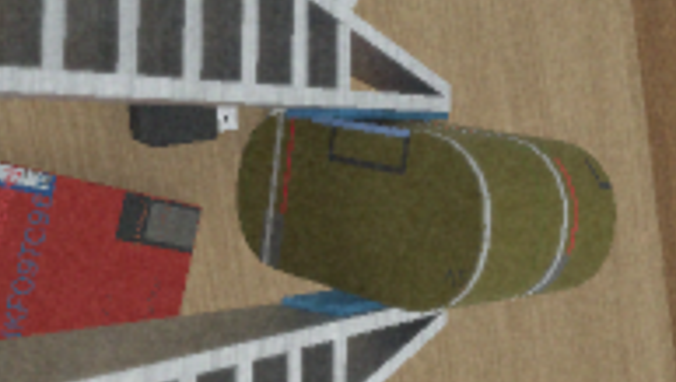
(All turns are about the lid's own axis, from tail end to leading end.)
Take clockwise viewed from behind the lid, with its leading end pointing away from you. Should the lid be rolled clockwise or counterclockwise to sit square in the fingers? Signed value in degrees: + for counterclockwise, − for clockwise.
+6
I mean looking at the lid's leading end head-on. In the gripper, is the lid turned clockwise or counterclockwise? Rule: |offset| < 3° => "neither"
Counterclockwise
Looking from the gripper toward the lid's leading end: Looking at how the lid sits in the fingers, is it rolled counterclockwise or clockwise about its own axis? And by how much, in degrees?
Clockwise, 6°
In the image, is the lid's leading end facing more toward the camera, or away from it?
Away
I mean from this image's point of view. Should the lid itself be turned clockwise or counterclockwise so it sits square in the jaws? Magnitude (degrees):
Counterclockwise, 6°
